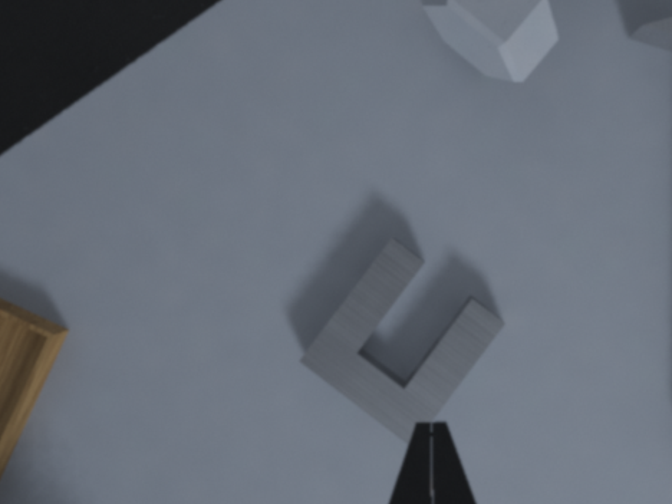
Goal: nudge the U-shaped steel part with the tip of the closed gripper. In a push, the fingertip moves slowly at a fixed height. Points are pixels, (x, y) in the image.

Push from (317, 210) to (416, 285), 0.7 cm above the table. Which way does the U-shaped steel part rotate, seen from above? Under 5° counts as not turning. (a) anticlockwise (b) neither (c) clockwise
c
